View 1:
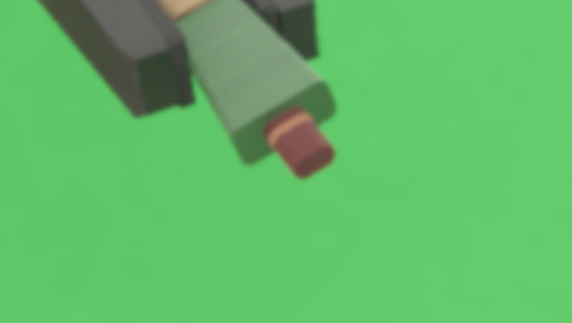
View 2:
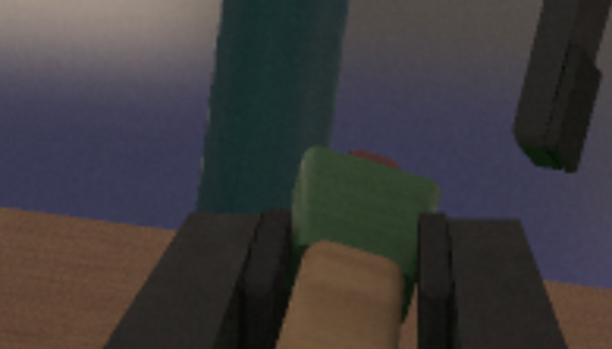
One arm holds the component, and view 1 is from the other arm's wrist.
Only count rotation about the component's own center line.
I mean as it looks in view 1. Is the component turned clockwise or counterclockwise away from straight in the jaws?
Counterclockwise
